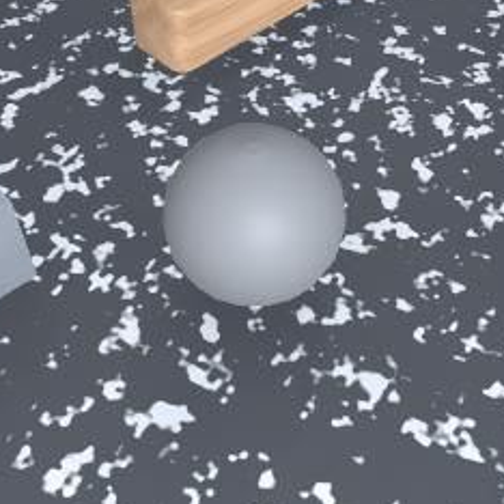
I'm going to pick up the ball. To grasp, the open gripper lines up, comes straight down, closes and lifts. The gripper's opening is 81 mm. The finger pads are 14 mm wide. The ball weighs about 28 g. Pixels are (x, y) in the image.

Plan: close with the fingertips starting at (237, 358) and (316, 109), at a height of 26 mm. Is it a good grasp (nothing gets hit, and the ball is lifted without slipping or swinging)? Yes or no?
Yes
